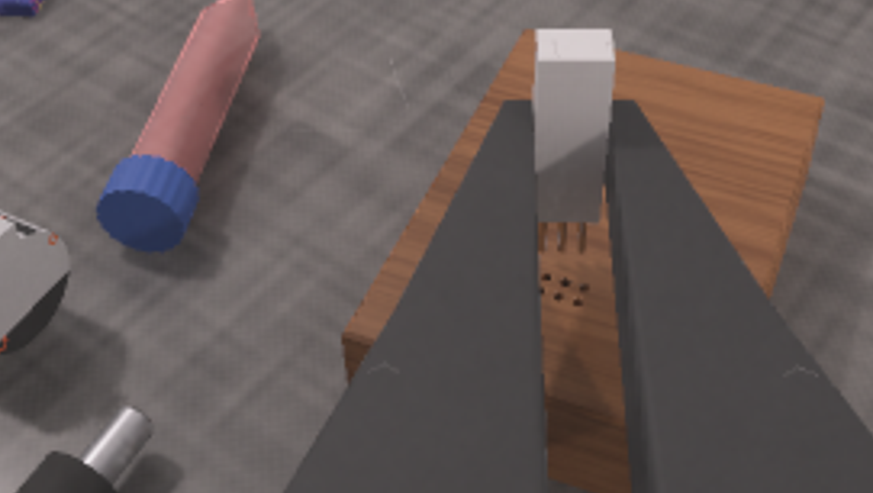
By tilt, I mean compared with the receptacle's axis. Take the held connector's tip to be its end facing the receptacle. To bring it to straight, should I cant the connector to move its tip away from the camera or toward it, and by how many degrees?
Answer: Tip away from the camera, 3°
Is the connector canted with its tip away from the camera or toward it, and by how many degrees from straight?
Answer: Tip toward the camera, 3°
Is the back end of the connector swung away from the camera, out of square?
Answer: Yes
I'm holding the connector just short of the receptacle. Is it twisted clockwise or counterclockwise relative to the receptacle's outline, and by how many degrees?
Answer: Counterclockwise, 21 degrees.
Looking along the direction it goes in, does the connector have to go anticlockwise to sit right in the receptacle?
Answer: No
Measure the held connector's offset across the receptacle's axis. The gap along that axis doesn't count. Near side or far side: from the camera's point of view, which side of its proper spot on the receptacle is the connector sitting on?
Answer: Far side
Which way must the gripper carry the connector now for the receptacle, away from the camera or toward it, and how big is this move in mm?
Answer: Toward the camera, 4 mm.
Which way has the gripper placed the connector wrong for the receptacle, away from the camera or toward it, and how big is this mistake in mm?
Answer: Away from the camera, 4 mm.
